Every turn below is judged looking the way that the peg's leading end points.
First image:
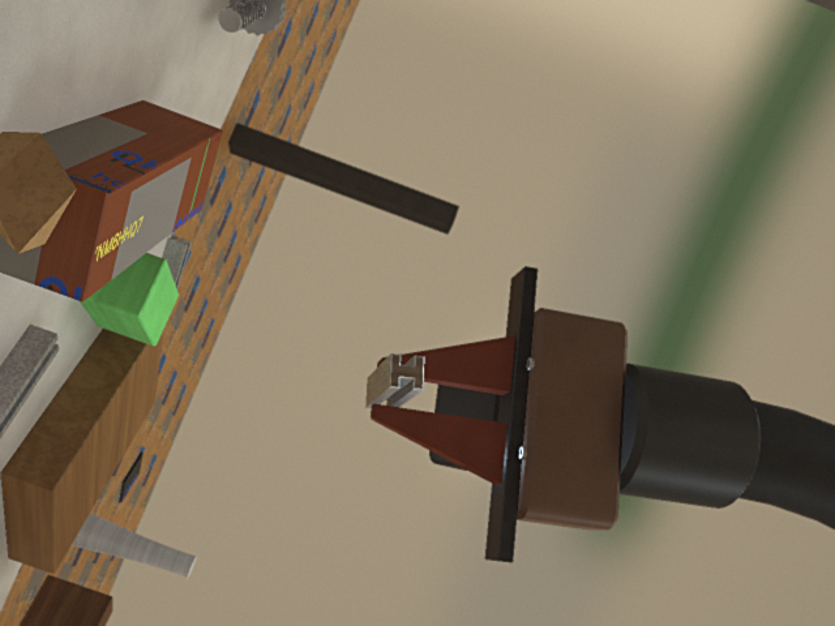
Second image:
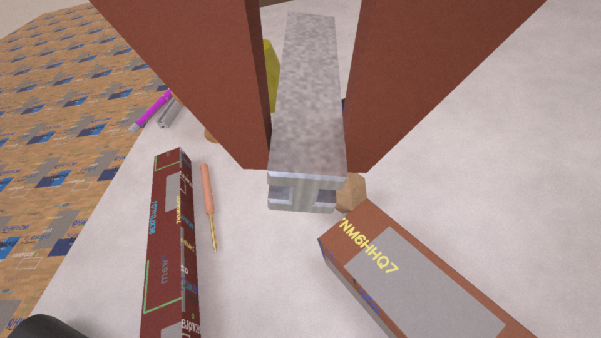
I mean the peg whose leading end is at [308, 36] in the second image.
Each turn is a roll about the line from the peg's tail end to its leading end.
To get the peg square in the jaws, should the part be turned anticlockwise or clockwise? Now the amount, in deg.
5 degrees anticlockwise
